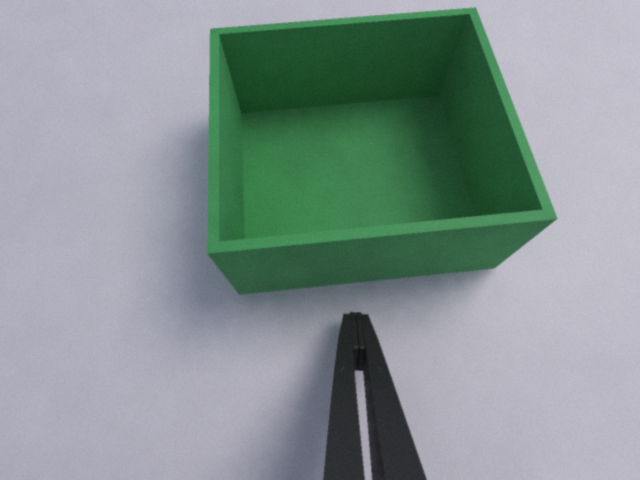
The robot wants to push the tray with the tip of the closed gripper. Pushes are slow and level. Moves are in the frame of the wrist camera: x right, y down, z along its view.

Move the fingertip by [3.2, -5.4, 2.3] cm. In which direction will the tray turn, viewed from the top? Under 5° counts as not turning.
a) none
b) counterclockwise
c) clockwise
b
